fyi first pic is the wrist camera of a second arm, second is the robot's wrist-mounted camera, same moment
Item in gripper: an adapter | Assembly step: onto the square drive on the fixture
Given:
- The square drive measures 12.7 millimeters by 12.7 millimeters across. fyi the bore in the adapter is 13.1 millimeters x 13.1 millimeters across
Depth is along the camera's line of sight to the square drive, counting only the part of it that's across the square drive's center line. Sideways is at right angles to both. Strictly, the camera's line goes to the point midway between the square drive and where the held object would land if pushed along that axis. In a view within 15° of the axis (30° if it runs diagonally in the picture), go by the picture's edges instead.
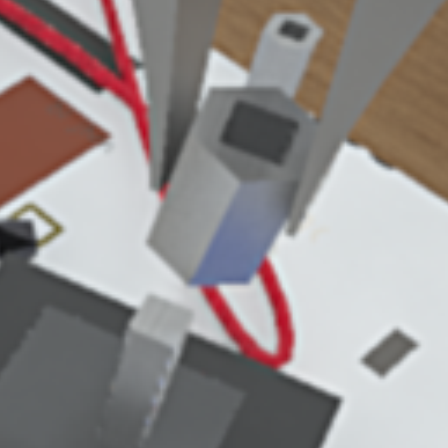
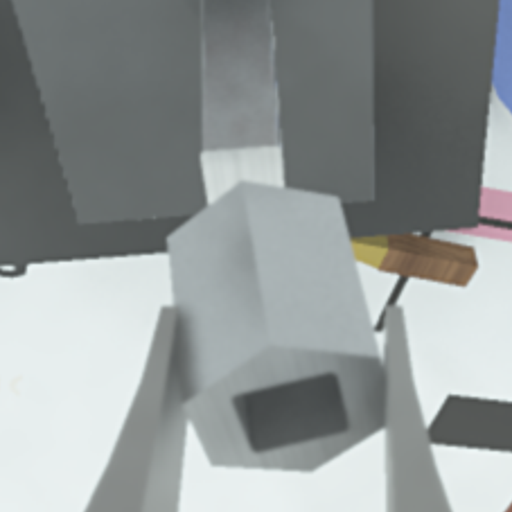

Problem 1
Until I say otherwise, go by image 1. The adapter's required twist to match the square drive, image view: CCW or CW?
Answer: CW
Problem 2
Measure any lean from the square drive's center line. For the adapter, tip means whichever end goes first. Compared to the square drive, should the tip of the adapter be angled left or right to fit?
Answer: Right.
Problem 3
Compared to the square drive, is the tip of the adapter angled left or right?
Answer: Left.
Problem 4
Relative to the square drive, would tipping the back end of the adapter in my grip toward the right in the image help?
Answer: No
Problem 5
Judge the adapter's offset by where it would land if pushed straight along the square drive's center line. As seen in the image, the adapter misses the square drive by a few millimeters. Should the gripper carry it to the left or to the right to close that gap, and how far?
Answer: To the left, 3.6 mm
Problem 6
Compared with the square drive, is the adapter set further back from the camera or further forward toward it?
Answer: Further back
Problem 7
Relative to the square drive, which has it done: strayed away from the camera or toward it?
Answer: away
